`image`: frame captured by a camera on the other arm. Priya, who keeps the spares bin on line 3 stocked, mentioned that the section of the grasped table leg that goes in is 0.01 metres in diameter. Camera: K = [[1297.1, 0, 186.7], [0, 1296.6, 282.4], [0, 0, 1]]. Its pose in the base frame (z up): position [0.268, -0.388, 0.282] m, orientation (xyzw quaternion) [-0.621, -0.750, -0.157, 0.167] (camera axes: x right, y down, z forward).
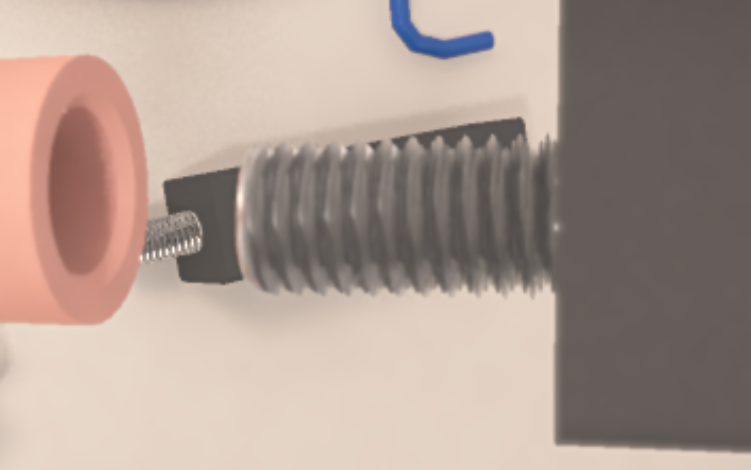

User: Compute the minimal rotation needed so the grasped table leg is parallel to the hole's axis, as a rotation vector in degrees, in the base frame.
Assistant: [2, 1, 0]
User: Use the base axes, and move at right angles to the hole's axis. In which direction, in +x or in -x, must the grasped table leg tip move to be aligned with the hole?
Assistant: -x
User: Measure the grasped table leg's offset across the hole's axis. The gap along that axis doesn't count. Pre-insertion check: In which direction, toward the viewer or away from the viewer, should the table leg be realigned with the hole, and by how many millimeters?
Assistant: Away from the viewer, 1.2 mm
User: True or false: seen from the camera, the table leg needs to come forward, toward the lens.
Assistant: False
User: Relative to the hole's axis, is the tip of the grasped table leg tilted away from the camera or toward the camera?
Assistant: Toward
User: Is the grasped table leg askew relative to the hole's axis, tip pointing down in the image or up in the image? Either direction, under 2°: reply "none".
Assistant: none
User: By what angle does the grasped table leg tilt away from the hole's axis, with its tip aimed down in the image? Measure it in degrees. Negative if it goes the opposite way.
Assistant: 0.2
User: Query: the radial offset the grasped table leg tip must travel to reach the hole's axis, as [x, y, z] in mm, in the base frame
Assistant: [-2.0, 0.5, -0.8]
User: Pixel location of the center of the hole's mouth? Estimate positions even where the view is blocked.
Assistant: (94,191)
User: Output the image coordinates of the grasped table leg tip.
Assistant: (256,218)
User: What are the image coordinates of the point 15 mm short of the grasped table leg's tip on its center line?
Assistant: (495,217)
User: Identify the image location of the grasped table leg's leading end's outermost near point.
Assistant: (233,219)
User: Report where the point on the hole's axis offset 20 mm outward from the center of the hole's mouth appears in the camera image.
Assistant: (383,188)
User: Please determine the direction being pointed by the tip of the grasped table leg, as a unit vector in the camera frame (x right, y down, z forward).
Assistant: [-0.94, -0.01, 0.34]
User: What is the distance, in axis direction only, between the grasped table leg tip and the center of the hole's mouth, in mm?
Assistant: 12.0
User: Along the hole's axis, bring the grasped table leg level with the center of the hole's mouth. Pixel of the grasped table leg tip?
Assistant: (86,218)
